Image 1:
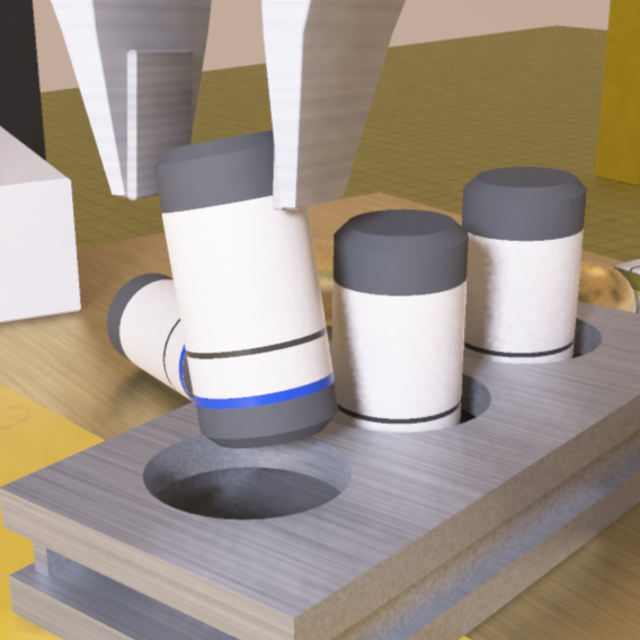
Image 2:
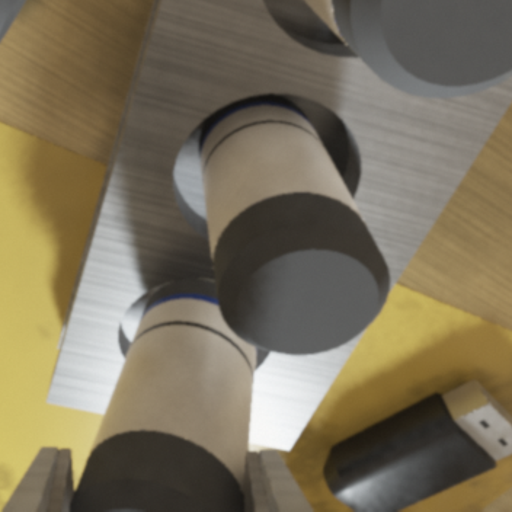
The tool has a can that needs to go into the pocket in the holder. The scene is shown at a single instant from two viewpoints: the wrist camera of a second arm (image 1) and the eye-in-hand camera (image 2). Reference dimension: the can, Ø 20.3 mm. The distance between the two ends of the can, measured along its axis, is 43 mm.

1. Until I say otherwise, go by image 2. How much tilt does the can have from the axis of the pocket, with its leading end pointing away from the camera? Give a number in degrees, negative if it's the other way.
8
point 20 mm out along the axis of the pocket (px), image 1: [243, 339]
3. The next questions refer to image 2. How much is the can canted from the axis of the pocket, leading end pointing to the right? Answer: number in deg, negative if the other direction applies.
11
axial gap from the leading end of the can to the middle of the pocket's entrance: 3 mm
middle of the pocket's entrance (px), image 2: [195, 339]
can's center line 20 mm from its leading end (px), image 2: [181, 406]
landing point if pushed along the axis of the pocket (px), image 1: [271, 451]
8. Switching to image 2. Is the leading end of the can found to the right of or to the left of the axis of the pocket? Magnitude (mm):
1 mm right
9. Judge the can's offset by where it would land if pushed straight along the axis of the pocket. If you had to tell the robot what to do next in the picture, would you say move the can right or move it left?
I'd say move it left.
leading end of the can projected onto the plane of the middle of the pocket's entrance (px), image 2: [199, 309]
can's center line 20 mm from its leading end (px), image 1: [249, 298]
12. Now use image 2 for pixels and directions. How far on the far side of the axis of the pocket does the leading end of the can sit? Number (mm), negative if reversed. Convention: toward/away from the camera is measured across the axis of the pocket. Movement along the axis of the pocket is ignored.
-8
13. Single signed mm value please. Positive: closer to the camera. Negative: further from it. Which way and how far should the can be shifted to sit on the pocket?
-8
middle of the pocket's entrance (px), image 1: [246, 471]
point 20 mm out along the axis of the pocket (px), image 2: [202, 434]
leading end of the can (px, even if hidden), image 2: [200, 320]
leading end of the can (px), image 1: [270, 433]
